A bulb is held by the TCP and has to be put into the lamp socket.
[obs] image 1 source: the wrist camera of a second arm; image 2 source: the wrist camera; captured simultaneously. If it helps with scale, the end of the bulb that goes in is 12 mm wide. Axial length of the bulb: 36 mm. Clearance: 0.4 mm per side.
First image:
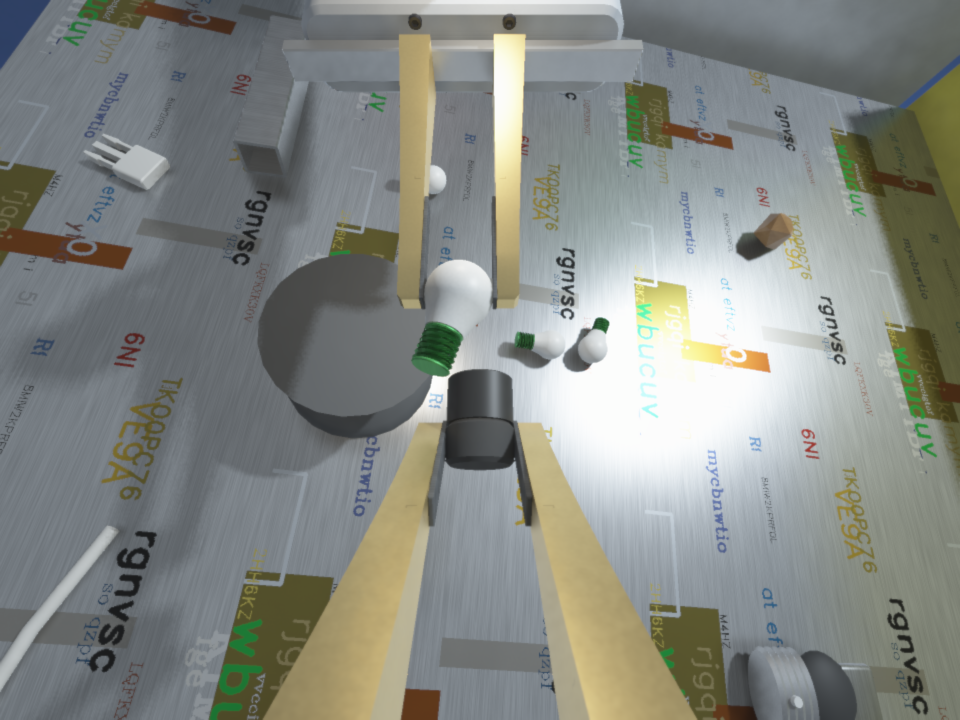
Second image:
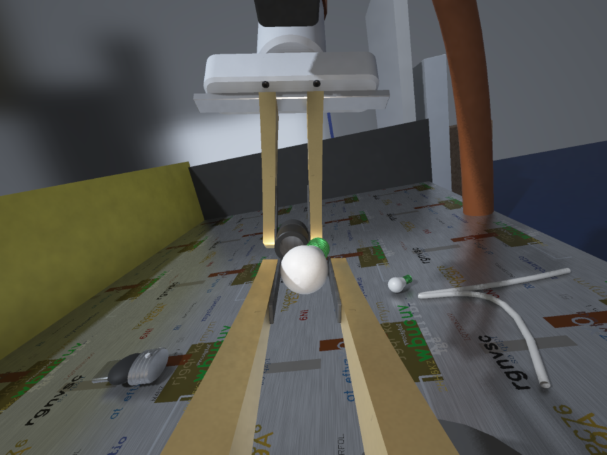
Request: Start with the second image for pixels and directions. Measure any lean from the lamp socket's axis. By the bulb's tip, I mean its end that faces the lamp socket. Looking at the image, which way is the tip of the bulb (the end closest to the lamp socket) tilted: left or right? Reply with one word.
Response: right
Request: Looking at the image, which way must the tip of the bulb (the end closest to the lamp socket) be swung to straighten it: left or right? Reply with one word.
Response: left
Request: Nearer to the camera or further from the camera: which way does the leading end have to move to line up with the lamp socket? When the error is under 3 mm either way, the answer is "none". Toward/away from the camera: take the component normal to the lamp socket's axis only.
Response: none
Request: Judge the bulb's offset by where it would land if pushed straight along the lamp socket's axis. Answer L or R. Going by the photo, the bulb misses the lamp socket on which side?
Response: R
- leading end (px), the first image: (429, 368)
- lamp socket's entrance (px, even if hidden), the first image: (479, 379)
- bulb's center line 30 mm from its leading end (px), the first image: (463, 282)
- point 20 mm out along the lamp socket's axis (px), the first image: (479, 316)
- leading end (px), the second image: (318, 247)
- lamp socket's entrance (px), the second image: (291, 247)
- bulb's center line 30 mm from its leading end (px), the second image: (301, 274)
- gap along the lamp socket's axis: 3 mm
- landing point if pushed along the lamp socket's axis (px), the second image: (318, 245)
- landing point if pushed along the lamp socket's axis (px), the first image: (429, 378)
